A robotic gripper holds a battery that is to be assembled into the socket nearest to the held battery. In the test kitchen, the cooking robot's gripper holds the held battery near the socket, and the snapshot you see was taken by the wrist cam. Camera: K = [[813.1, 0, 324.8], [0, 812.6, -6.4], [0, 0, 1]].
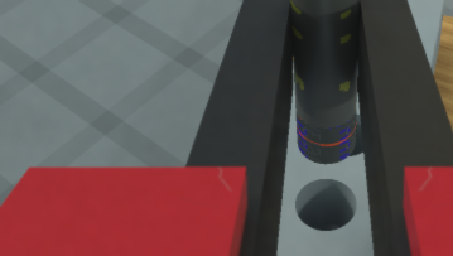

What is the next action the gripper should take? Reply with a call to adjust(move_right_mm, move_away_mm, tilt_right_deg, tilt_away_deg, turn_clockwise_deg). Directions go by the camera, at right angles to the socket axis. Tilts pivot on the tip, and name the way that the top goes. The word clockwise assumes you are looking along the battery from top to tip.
adjust(-0.1, 0.5, 0, 0, 0)

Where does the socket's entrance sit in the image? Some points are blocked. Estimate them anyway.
[325, 204]

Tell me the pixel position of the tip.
[326, 141]

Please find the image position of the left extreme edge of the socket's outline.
[295, 204]

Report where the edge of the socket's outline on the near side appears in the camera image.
[325, 230]

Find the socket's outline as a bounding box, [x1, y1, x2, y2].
[295, 178, 356, 230]

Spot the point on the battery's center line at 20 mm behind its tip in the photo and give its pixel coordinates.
[325, 64]

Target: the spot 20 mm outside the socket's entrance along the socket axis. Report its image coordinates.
[325, 138]

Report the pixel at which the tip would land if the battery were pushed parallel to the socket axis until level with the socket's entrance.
[326, 206]

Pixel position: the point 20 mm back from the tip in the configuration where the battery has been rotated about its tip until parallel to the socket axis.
[326, 63]

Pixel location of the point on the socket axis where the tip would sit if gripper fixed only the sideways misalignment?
[325, 139]
